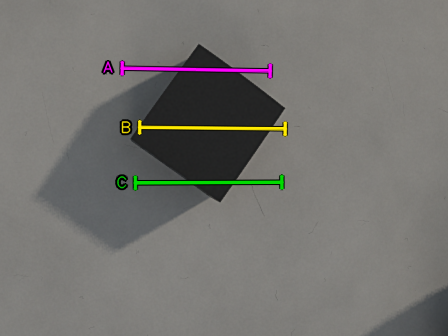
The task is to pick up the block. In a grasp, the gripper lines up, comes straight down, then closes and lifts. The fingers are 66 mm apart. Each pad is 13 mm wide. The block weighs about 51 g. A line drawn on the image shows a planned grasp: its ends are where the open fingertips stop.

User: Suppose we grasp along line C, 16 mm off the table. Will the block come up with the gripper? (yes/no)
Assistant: no
